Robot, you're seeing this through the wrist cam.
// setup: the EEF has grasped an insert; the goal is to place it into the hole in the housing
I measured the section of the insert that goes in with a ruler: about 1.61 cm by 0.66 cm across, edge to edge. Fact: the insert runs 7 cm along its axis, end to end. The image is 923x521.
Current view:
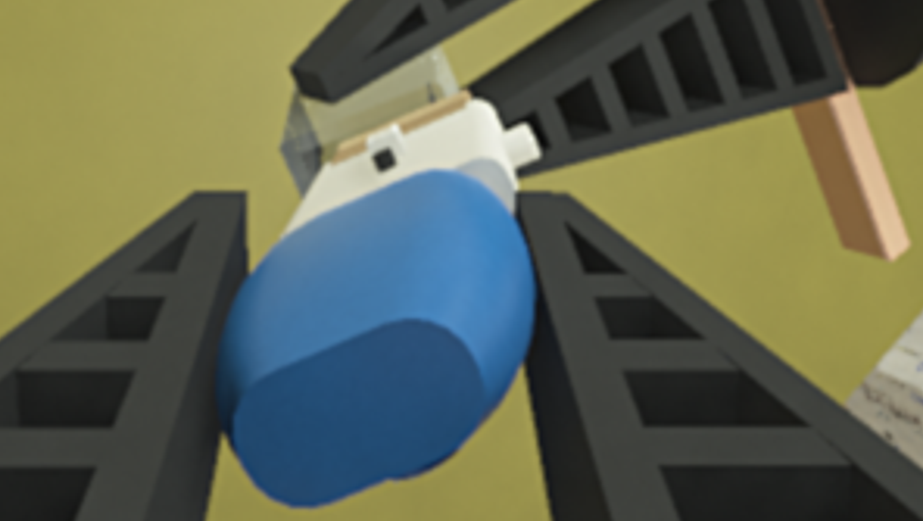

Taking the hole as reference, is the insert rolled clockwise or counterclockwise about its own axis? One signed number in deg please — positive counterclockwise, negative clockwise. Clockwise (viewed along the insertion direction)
2
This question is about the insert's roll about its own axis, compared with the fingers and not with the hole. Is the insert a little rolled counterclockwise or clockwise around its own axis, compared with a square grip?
Counterclockwise
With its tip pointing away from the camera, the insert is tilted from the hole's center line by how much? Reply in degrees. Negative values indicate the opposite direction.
9
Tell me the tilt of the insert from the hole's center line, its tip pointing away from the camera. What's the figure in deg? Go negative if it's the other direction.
9
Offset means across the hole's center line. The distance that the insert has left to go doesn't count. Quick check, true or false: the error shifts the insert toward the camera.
True
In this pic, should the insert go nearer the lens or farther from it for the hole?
Farther
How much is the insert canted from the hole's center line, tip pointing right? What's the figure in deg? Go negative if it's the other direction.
4
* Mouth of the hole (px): (376, 154)
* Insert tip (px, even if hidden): (415, 140)
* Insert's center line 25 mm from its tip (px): (402, 200)
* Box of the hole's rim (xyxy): [300, 102, 452, 206]
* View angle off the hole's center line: 22°
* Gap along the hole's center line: 2.8 mm
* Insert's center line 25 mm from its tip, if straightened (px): (421, 238)
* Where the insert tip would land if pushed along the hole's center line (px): (414, 132)
